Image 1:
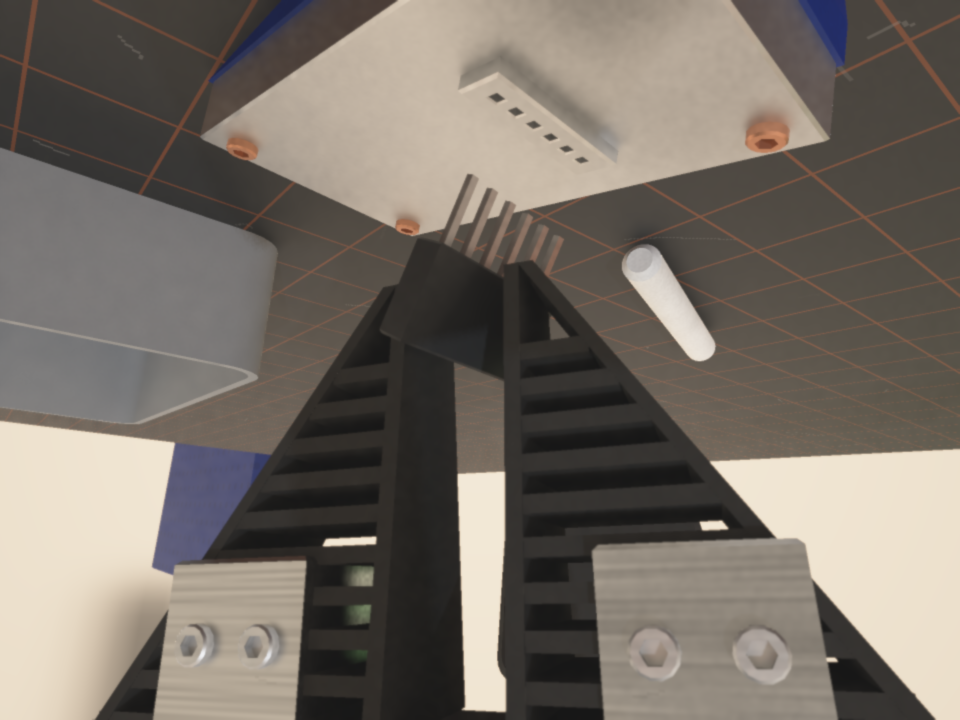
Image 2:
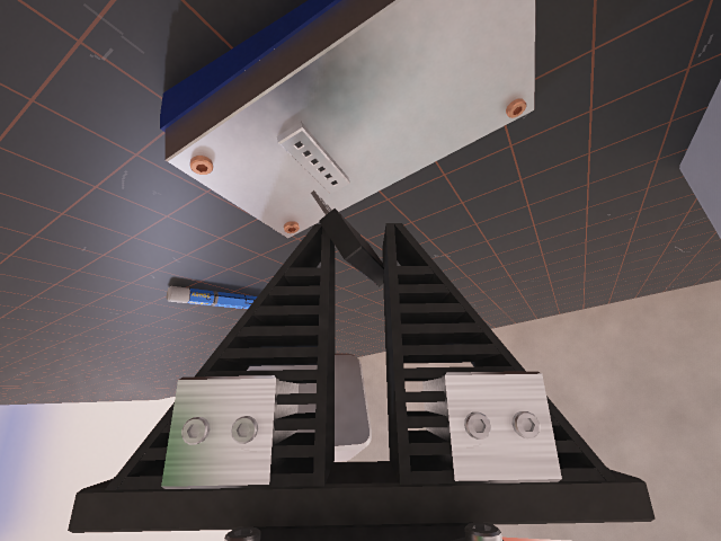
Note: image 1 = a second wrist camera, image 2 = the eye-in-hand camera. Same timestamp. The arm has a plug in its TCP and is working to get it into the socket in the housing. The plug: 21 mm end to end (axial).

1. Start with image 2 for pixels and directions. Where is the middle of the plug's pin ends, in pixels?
x=329, y=209
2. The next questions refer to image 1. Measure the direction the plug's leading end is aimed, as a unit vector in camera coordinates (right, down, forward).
[0.39, -0.92, -0.01]
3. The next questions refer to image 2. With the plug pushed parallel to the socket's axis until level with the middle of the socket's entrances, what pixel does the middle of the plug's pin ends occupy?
x=320, y=173
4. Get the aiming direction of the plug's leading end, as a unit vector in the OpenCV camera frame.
[-0.50, -0.74, 0.45]
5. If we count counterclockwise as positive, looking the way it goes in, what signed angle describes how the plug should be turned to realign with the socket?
3°
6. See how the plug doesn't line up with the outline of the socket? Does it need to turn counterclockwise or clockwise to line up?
counterclockwise
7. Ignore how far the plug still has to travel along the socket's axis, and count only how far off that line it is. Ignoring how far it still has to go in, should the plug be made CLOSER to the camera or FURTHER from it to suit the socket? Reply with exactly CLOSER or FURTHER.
CLOSER
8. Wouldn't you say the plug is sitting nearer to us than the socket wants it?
No
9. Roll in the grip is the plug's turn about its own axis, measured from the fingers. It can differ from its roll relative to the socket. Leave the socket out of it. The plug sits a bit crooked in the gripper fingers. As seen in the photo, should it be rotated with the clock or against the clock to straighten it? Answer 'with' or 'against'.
with
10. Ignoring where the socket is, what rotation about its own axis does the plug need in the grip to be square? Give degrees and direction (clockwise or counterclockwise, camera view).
24° clockwise
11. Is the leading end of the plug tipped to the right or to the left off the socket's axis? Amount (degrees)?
left, 16°
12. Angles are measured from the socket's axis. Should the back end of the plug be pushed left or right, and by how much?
Left, 16°
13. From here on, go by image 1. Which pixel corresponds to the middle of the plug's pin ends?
x=519, y=208
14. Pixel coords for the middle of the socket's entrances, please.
x=542, y=132
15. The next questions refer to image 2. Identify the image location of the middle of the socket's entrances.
x=318, y=166
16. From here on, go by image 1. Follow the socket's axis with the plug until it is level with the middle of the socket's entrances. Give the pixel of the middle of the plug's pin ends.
x=534, y=119
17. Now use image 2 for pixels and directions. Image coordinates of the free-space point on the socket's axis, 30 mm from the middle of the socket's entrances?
x=343, y=264
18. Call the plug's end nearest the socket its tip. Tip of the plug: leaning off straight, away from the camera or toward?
Away
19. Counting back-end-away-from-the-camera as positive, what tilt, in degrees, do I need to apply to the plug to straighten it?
3 degrees
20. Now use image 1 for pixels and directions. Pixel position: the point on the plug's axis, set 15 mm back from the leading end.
x=473, y=319
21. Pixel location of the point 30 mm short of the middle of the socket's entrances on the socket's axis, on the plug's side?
x=506, y=352
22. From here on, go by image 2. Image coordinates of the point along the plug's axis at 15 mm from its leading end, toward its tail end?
x=359, y=251
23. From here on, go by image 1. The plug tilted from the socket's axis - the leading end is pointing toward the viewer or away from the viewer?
toward
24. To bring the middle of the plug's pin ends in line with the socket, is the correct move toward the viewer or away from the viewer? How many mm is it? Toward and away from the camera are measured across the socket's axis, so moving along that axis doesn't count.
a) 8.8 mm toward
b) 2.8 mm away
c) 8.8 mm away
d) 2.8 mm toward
b
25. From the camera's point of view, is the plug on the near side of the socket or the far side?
The near side.
